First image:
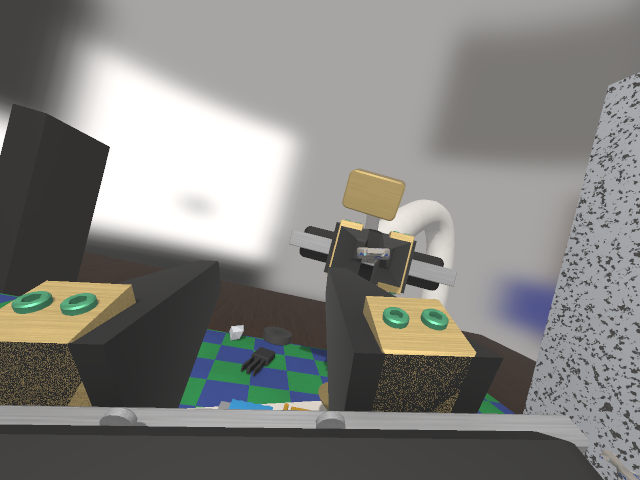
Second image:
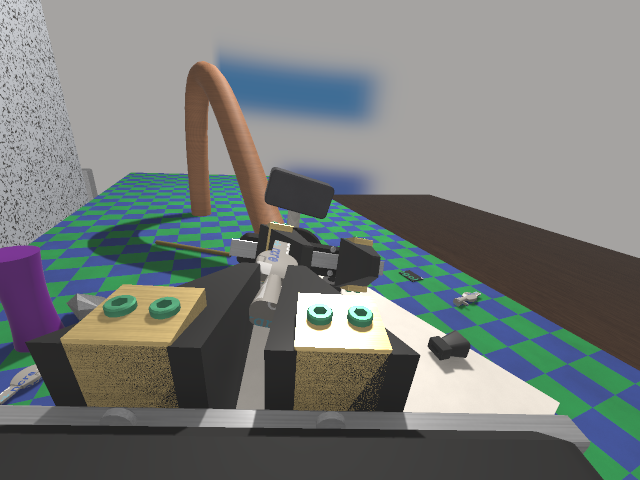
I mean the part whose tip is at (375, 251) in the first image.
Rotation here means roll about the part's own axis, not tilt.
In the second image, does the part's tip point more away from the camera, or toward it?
Away
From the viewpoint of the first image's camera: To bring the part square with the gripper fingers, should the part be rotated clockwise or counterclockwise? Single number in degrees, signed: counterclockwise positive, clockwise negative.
-12
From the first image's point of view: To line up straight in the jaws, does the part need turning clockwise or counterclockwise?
Clockwise
